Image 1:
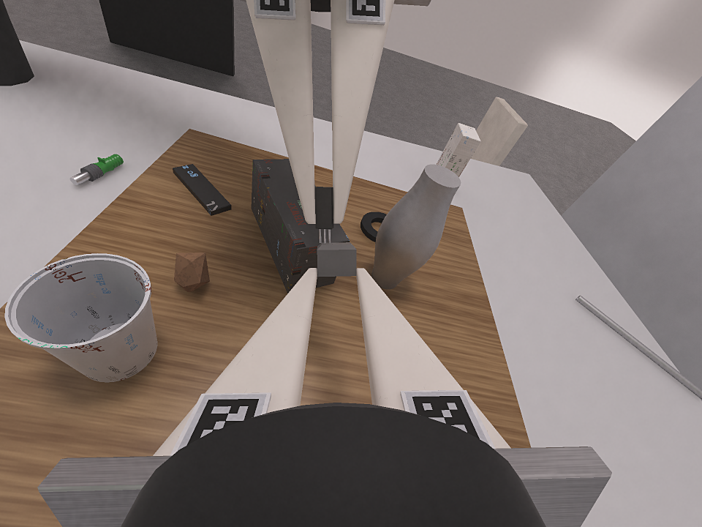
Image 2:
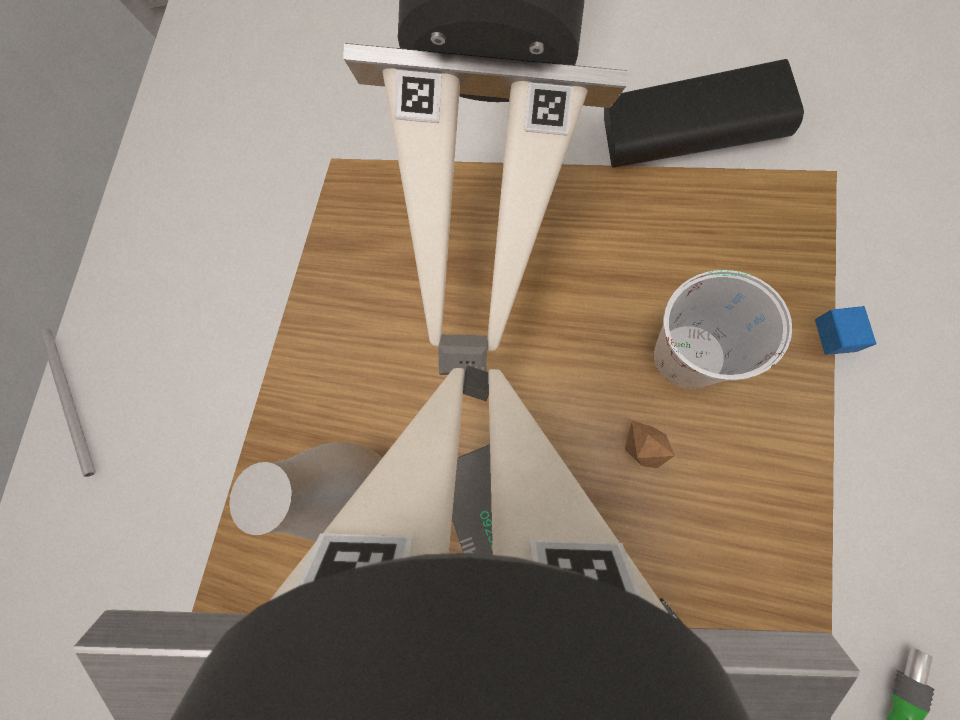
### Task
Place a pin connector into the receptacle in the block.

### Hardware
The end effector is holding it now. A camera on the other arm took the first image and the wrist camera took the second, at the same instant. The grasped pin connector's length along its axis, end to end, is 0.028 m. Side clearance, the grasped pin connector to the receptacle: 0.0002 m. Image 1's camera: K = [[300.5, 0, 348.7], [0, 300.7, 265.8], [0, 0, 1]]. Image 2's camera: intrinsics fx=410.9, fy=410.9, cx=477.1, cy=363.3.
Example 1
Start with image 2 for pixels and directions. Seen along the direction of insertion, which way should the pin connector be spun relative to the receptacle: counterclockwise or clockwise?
It should be spun counterclockwise.
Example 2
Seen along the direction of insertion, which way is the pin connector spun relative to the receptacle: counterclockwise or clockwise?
It's spun clockwise.
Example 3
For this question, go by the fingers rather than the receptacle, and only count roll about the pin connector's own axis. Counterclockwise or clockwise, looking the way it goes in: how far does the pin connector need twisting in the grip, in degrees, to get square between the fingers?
counterclockwise, 18 degrees
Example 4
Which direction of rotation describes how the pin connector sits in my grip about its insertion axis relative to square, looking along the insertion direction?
Clockwise
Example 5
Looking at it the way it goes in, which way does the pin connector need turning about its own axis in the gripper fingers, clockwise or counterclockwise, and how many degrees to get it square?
18° counterclockwise
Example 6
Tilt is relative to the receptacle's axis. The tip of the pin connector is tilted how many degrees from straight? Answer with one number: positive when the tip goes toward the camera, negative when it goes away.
-5°
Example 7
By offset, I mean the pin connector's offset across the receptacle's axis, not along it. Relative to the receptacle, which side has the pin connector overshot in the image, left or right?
Right
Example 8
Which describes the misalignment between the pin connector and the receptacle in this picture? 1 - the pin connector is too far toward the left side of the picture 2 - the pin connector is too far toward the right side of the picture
2
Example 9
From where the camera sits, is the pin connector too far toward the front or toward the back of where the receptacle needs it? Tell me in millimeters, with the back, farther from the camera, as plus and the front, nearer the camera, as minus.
+1.1 mm
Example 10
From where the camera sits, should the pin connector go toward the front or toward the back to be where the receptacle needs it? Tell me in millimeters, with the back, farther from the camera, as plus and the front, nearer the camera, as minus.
-1.1 mm
